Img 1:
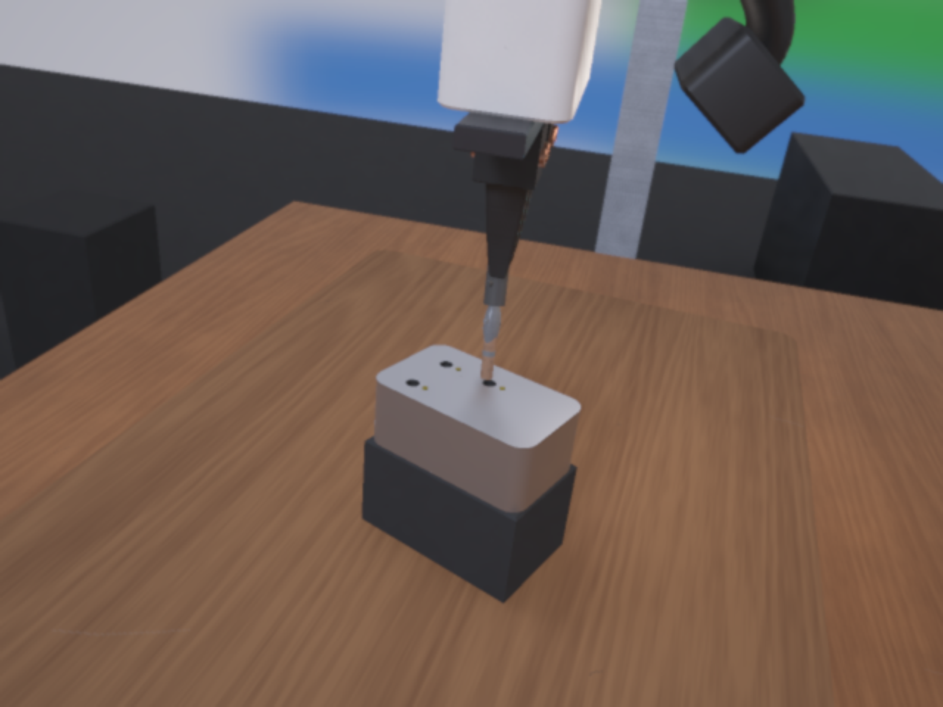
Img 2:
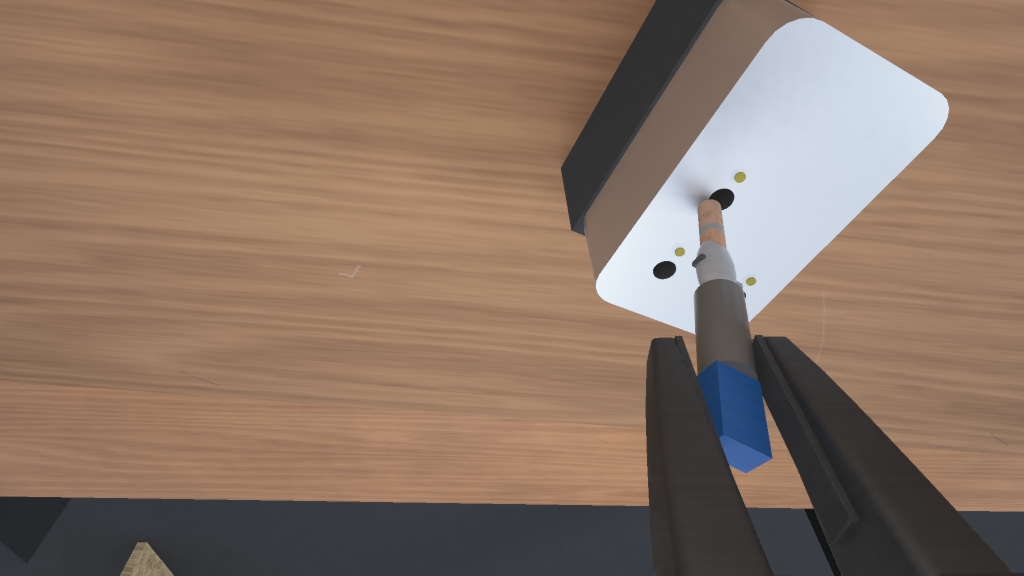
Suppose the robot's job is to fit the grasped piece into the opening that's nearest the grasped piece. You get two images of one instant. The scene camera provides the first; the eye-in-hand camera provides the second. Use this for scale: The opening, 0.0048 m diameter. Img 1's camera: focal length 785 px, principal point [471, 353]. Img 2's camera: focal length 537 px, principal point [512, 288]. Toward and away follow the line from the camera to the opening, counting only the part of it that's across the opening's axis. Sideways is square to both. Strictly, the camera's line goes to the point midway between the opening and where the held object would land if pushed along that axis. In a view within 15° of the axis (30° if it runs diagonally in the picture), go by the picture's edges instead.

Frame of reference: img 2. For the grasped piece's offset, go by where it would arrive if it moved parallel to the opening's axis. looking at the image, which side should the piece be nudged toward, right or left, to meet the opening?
right

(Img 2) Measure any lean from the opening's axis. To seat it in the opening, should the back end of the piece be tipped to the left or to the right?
right
